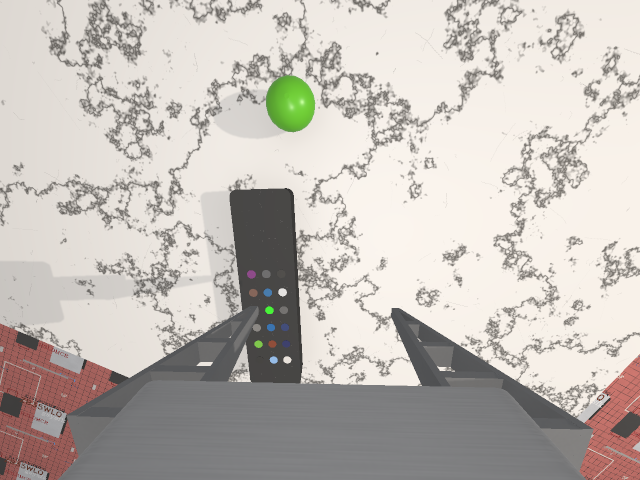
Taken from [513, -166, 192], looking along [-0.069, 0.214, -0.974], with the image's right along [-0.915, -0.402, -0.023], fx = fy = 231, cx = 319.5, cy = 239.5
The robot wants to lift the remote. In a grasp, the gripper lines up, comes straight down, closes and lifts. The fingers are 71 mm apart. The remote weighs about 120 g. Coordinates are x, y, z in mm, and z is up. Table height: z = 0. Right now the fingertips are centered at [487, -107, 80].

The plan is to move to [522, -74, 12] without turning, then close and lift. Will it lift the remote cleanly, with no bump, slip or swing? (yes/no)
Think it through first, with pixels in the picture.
Open fingertips: [228, 284] and [313, 286]
Their height above the table: 12 mm
Way in: clear.
The fingers overlap it by 7 mm from their tips.
Width at the pads: 45 mm
Once gripped, the pads press on it head-on.
Weight: about 120 g
Center of mass: [270, 292], 7 mm horizontally from the middle of where it's gripped
The pads can hold that.
Answer: yes

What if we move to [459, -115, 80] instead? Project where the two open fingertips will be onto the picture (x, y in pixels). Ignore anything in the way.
[312, 317] and [445, 319]

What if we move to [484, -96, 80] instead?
[256, 328] and [387, 330]

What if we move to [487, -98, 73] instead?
[256, 317] and [381, 319]

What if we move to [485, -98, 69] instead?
[262, 314] and [383, 315]
